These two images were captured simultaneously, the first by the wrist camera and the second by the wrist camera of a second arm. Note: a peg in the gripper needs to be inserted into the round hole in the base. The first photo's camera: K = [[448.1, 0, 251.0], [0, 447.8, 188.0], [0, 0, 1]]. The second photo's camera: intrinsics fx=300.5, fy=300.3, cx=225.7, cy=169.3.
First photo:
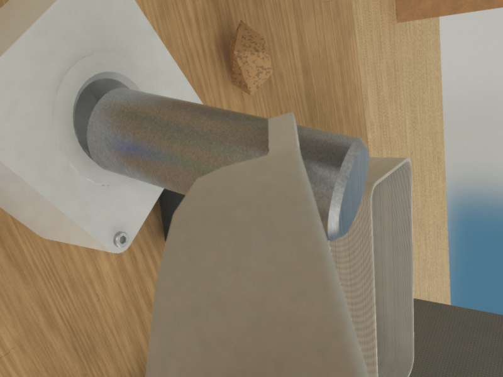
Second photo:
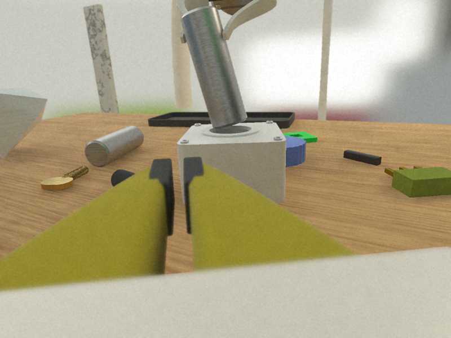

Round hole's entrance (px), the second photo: (230, 129)

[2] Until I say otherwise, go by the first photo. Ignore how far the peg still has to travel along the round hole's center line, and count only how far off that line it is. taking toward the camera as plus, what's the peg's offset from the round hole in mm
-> +3.0 mm
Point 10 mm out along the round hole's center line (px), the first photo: (135, 119)
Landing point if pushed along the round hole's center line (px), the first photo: (108, 129)
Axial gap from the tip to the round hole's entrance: 3.2 mm
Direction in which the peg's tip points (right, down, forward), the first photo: [-0.88, -0.25, 0.41]

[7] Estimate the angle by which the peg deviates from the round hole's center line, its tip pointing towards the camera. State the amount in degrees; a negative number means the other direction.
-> 7

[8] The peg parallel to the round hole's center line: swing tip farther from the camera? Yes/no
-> Yes
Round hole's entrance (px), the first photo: (115, 120)

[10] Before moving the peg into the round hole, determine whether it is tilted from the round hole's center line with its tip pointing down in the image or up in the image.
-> Up

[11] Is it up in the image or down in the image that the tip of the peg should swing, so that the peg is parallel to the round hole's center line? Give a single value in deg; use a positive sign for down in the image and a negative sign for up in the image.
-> 13
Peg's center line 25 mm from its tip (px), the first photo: (175, 144)
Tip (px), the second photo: (230, 124)

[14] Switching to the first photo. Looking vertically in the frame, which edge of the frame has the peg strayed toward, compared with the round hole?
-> The bottom edge
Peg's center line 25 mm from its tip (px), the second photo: (221, 92)
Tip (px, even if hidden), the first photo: (115, 129)
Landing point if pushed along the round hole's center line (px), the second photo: (230, 128)

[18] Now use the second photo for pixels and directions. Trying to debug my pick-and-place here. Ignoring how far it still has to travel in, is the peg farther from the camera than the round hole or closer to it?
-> Farther

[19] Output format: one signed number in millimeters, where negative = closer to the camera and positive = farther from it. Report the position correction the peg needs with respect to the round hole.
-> -4.1
